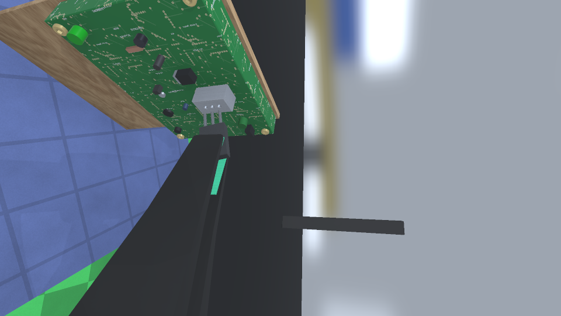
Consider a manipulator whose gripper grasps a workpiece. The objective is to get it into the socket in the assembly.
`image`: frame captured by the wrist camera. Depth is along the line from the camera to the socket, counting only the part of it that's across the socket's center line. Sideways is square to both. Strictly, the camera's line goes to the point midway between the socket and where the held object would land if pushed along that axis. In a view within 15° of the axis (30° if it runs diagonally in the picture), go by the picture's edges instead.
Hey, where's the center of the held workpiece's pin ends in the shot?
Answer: (212, 112)
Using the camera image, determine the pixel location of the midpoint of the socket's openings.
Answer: (212, 106)
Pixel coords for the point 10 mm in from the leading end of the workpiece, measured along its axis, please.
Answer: (213, 125)
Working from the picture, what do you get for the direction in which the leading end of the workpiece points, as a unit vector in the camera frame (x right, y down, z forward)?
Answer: [-0.17, -0.90, 0.40]
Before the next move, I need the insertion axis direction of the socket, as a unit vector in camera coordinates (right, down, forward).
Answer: [0.11, -0.89, 0.45]
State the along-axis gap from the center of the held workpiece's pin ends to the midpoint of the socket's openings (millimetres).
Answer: 4.6
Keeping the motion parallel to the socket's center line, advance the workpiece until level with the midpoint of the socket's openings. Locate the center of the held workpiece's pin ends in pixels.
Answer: (213, 106)
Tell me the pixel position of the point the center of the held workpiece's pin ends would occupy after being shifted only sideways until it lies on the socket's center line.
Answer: (210, 112)
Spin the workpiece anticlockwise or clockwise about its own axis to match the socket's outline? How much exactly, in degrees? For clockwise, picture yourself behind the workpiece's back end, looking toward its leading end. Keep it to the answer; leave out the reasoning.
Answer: 8° anticlockwise
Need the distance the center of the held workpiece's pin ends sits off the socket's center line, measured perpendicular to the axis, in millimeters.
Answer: 1.1
